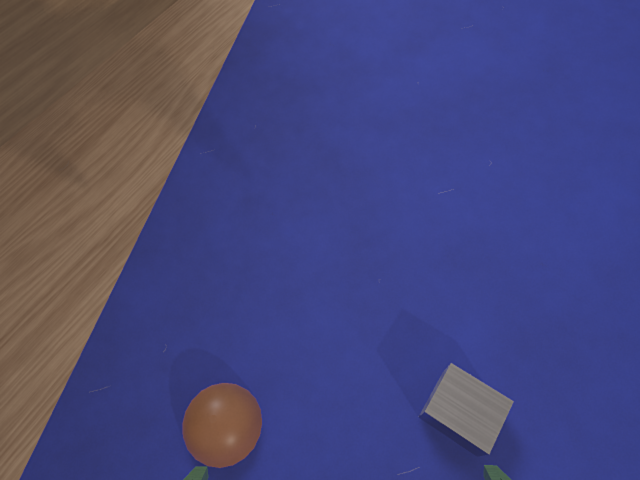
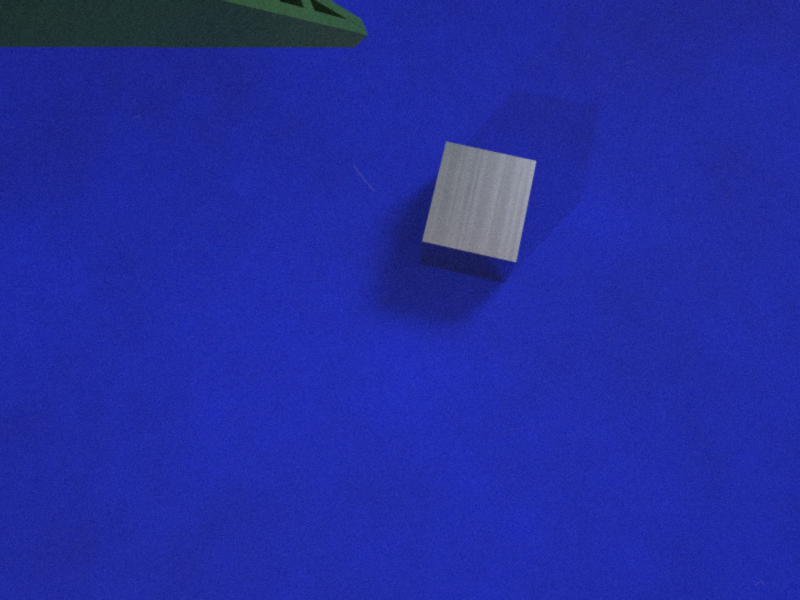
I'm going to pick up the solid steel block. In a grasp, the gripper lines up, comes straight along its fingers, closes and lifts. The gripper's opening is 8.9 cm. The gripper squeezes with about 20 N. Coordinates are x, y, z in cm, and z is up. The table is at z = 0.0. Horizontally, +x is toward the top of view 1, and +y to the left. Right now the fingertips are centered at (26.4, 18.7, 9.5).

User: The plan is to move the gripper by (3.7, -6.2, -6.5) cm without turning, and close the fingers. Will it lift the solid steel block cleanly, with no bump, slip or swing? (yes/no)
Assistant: no
